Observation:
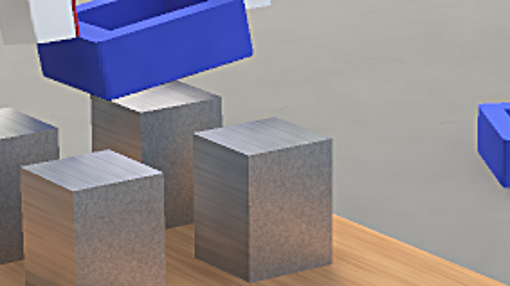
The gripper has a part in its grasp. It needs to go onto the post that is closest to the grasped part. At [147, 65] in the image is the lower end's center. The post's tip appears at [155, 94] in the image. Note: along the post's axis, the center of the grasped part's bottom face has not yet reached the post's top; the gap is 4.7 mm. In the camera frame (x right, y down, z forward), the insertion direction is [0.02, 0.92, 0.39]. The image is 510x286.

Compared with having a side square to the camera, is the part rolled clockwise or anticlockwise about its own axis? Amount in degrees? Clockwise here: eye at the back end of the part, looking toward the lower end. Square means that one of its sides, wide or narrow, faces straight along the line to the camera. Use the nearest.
anticlockwise, 23 degrees
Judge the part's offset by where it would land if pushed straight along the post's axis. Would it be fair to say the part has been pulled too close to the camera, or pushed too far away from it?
pushed
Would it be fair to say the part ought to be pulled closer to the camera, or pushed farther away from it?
pulled
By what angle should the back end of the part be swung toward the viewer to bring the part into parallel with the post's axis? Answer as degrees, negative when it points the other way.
0
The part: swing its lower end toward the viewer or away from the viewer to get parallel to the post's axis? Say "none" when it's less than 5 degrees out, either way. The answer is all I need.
none
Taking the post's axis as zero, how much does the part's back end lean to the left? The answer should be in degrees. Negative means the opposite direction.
9
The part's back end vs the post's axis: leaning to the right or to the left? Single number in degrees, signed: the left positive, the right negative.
9
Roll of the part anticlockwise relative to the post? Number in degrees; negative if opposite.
-6
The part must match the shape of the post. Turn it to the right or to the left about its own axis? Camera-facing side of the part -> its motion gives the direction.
right
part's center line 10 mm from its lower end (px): [137, 19]
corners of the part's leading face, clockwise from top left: [40, 76], [182, 32], [256, 55], [108, 102]
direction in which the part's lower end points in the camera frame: [0.19, 0.90, 0.39]
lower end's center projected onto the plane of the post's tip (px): [147, 87]
